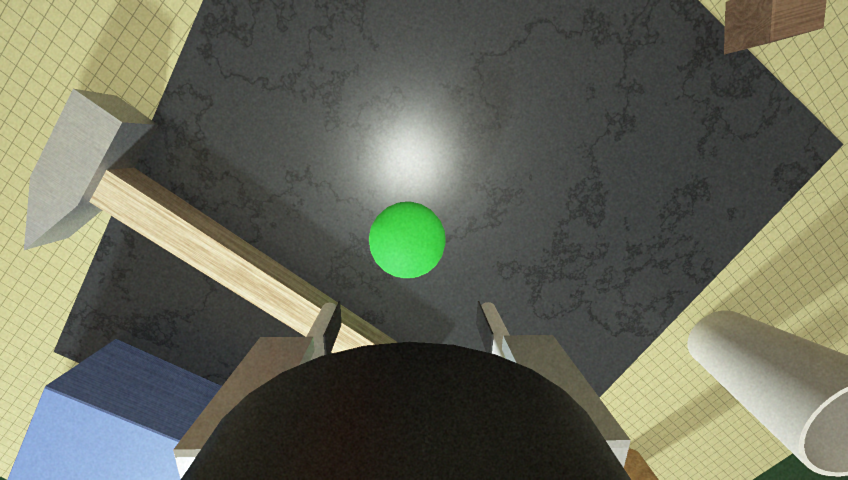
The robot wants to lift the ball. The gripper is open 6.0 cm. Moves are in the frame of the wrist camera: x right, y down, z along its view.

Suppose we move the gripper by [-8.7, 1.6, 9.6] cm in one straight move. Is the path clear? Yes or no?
No
